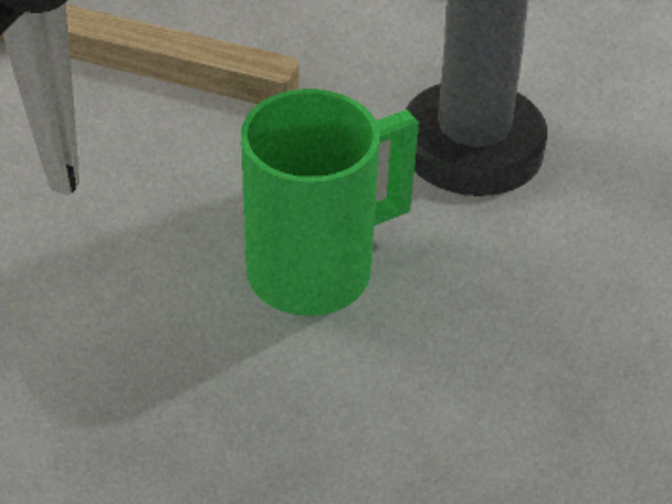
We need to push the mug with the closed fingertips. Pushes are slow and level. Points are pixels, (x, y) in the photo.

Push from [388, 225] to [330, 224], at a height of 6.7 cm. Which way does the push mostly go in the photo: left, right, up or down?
left

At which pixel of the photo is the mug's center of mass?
[319, 207]

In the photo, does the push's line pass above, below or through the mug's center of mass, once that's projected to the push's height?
Below it

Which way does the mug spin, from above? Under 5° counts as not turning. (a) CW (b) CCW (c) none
a
